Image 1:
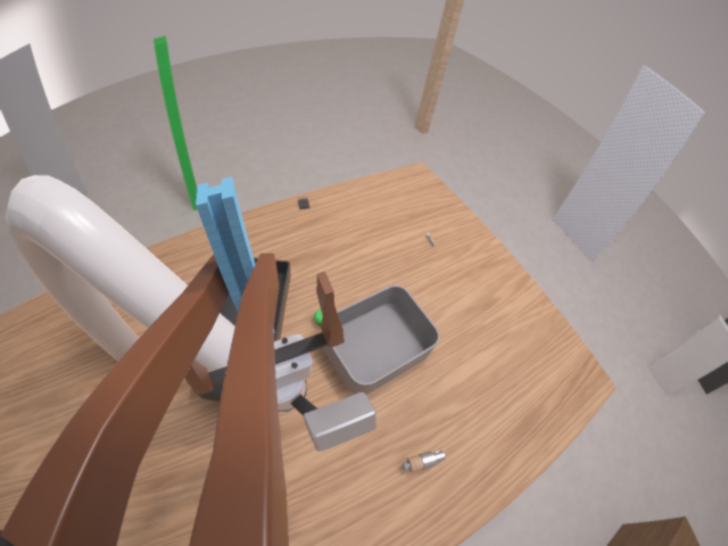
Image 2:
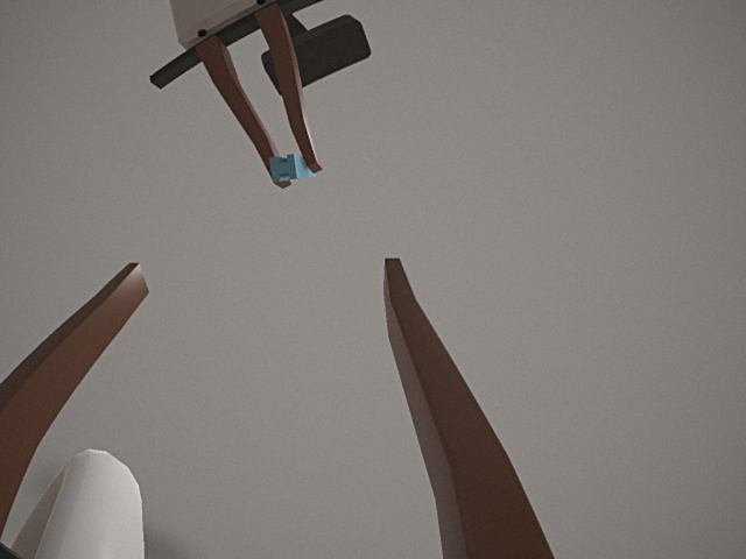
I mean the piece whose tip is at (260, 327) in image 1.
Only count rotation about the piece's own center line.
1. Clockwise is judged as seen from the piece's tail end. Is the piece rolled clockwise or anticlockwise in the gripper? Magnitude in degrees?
anticlockwise, 17.4 degrees
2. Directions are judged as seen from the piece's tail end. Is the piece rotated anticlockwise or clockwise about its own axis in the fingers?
anticlockwise
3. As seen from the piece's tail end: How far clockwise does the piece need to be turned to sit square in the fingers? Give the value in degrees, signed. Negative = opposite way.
17.4
